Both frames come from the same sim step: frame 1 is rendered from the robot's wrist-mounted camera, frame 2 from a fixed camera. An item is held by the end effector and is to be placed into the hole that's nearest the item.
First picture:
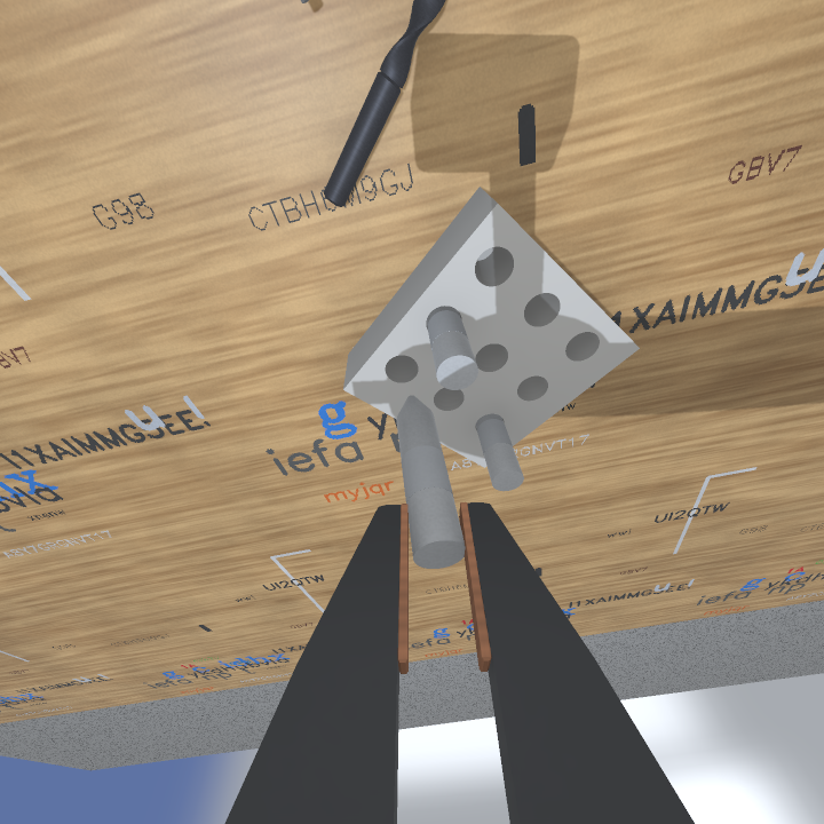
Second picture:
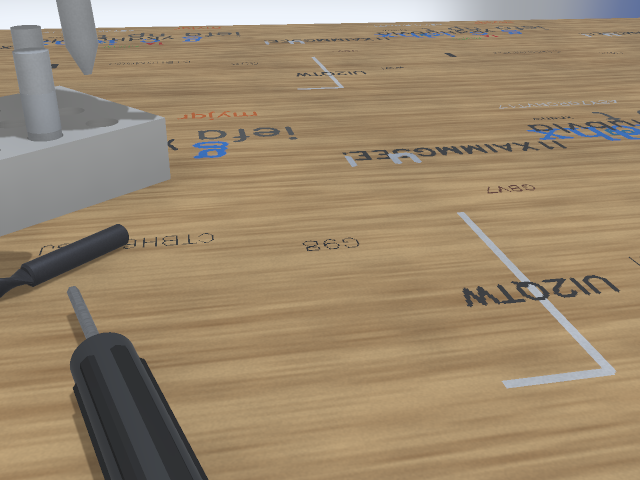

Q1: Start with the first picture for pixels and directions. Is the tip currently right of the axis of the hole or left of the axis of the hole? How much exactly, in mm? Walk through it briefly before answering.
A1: Tip at (411, 398), hole at (401, 369)
Gap along the axis ≈ 19.0 mm
Pushed straight in, it lands at (408, 367)
Its miss has a component of 7.0 px right
Scale that way ≈ 2.69 px/mm
Offset = 7.0 / 2.69 = 2.6 mm
=> right, 2.6 mm
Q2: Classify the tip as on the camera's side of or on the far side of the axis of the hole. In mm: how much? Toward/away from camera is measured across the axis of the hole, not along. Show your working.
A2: The first picture: tip at (411, 398), hole at (401, 369)
The second picture: tip at (87, 74), hole at (102, 122)
Let g be the gap along the axis, d the offset away from the first picture's camera, and s the offset to the right in the first picture
s ≈ 2.6 mm
In the first picture it looks 9.8 mm out along the axis: 0.55 g + 0.83 d - 0.01 s = 9.8
In the second picture it looks 18.2 mm out along the axis: 0.96 g + 0.26 d + 0.08 s = 18.2
Solving: g = 18.9 mm, d = -0.7 mm
=> camera's side, 0.7 mm
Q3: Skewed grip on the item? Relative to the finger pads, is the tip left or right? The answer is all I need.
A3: left
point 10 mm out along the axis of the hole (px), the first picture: (402, 385)
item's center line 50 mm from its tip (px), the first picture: (435, 532)
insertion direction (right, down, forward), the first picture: [-0.06, -0.64, 0.77]
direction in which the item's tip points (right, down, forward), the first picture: [-0.12, -0.63, 0.76]
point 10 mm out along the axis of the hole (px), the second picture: (98, 97)
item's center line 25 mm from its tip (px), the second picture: (74, 4)
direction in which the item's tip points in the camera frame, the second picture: [0.04, 0.90, 0.44]
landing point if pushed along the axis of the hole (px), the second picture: (94, 123)
